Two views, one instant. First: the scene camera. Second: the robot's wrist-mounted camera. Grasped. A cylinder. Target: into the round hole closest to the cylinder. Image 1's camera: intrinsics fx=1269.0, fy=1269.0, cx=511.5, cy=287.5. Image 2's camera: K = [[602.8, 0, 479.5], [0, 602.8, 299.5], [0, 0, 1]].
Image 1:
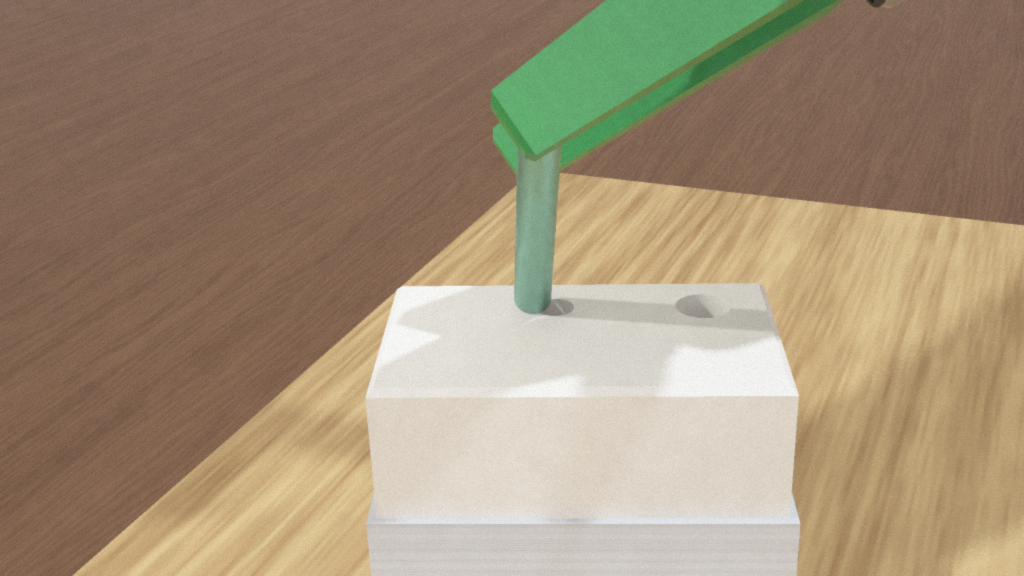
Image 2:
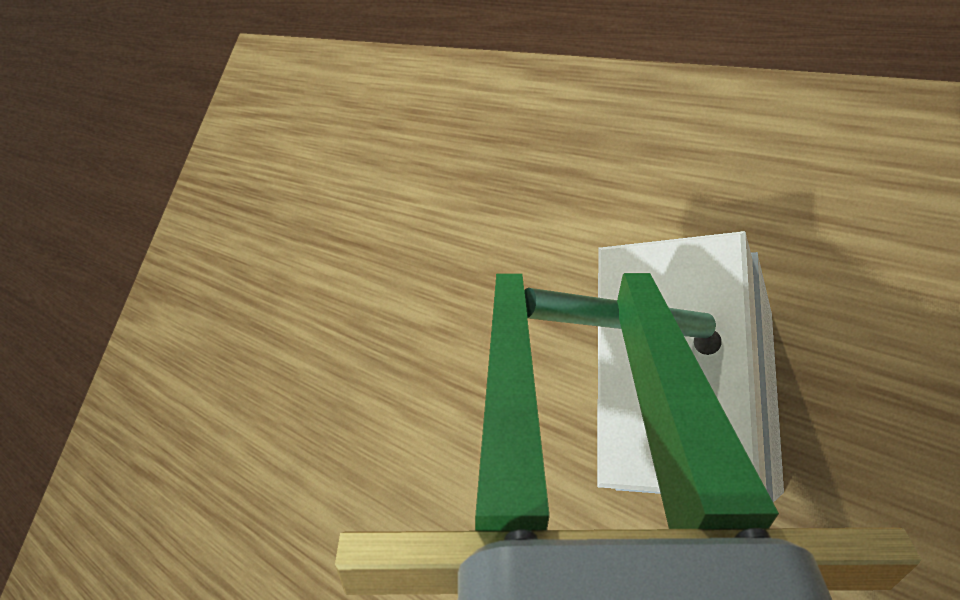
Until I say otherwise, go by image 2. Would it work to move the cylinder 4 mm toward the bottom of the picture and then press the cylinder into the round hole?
No. Swing the cylinder's back end 32 degrees to the right, pivoting on its lower end. Then make that move, and push it straight in.
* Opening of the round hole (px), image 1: (554, 307)
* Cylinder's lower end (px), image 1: (532, 298)
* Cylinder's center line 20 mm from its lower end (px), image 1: (535, 239)
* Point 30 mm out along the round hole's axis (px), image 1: (551, 159)
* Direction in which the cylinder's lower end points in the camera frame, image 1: [-0.01, 0.53, 0.84]
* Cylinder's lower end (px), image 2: (705, 325)
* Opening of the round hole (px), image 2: (707, 341)
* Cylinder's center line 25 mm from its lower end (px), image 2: (639, 317)
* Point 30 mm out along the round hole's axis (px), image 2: (689, 318)
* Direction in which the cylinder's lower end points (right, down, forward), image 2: [0.87, 0.11, 0.49]
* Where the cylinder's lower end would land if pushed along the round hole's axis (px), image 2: (706, 327)
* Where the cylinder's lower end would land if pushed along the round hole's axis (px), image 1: (532, 307)

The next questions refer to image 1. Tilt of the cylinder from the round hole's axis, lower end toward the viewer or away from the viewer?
Away

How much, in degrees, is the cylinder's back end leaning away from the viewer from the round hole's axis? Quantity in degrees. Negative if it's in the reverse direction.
-32

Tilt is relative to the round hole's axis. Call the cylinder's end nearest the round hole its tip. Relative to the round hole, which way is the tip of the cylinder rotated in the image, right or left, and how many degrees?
Left, 2 degrees

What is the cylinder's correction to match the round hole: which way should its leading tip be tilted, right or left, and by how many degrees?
Right, 2 degrees

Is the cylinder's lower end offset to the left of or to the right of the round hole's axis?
Left
